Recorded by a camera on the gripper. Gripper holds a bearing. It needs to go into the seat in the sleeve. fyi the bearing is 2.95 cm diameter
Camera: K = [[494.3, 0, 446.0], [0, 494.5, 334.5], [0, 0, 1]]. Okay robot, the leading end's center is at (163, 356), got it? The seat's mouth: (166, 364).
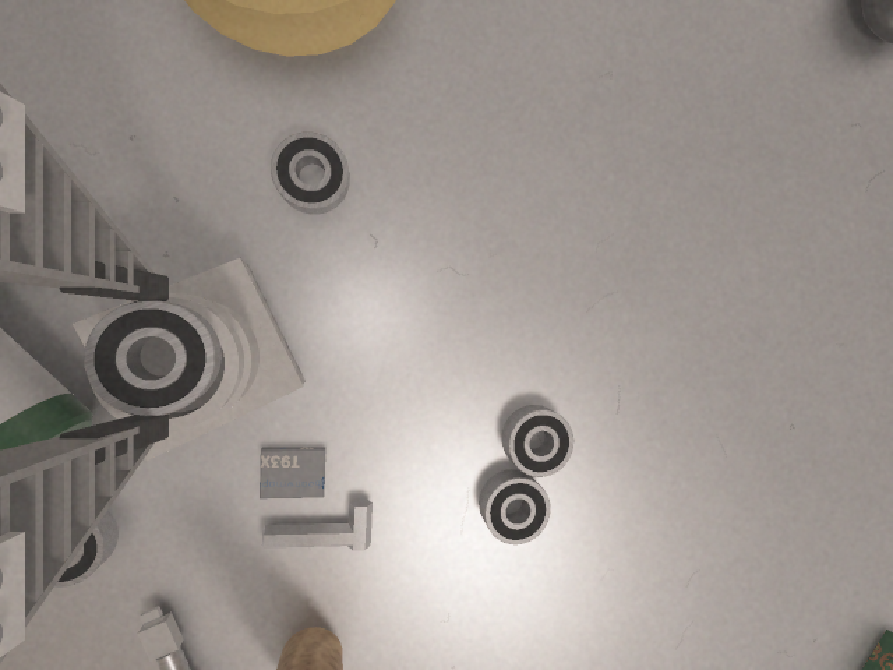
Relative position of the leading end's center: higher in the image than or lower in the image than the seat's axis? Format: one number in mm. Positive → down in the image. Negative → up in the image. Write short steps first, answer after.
Leading end at (163, 356), seat at (166, 364)
Gap along the axis ≈ 0.8 mm
Pushed straight in, it lands at (164, 355)
Its miss has a component of 8.7 px up in the image
Scale that way ≈ 3.62 px/mm
Offset = 8.7 / 3.62 = 2.4 mm
So: -2.4
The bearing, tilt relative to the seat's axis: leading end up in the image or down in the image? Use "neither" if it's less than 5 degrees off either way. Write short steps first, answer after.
Leading end at (163, 356)
10 mm back along its center line: (153, 358)
If it were straight, that would be at (152, 357)
The difference has a component of 0.4 px down in the image
At about 3.92 px/mm, that's 0.4 / 3.92 = 0.1 mm
Its back end leans asin(0.1 / 10) = 1° that way, so its leading end points up in the image
So: neither
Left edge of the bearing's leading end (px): (101, 356)
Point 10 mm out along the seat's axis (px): (155, 367)
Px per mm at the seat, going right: 4.0
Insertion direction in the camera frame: [-0.27, 0.00, 0.96]
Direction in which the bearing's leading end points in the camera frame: [-0.29, -0.01, 0.96]
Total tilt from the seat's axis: 1 degree
